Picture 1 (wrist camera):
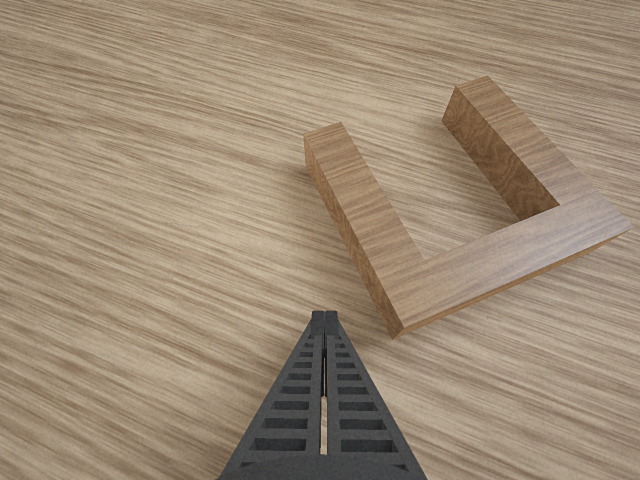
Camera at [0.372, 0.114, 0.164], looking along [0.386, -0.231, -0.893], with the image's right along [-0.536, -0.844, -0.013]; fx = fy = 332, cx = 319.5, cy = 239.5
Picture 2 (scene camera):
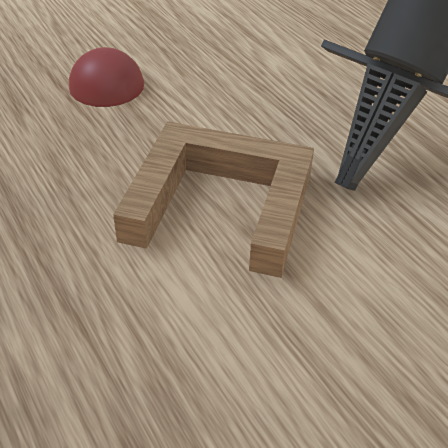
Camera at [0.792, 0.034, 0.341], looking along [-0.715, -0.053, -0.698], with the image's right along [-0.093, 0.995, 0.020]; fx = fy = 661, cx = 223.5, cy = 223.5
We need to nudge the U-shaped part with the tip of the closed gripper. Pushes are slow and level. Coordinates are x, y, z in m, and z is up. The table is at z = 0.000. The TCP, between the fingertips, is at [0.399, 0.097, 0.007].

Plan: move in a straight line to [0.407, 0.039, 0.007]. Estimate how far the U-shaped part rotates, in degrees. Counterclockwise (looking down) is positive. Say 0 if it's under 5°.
0
